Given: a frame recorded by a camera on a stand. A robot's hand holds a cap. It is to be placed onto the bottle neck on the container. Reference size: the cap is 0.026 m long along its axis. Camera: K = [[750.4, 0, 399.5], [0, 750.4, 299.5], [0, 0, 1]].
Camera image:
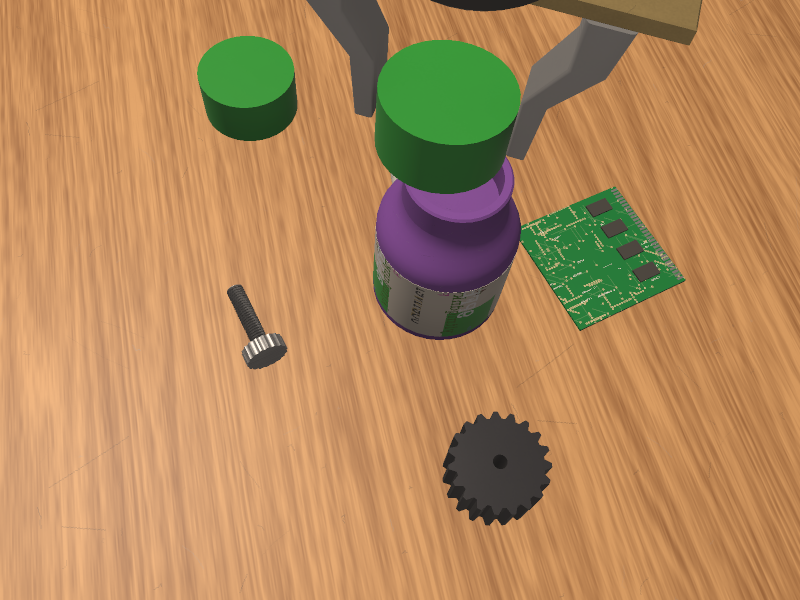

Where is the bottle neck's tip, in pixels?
[459, 174]

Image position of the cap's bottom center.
[440, 141]

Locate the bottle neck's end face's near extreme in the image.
[451, 218]

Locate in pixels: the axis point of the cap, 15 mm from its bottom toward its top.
[445, 113]

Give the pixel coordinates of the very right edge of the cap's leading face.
[506, 153]

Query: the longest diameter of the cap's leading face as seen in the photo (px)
132

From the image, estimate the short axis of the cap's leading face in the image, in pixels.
100

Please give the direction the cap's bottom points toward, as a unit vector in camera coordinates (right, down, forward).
[-0.07, 0.50, 0.87]

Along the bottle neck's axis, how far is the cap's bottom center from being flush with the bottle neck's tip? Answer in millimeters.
13 mm

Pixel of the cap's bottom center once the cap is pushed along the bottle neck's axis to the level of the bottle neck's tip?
[437, 163]

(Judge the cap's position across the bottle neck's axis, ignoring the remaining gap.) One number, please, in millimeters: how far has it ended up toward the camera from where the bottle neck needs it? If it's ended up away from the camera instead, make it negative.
-4 mm

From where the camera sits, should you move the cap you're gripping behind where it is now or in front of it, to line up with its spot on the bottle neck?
In front

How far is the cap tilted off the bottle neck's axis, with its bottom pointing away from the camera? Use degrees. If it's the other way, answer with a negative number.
-3

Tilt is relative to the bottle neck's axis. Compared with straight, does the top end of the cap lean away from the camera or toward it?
away
